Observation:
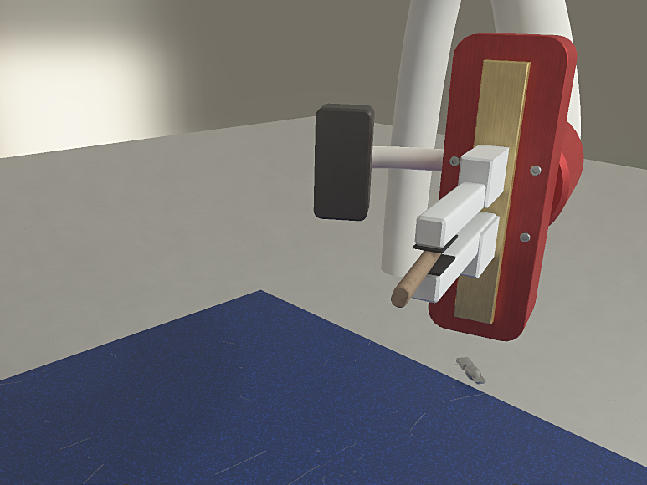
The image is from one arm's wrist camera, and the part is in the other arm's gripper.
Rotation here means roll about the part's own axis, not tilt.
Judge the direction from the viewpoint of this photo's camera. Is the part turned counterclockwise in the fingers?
no
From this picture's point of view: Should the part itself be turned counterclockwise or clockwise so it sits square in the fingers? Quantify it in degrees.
16 degrees counterclockwise
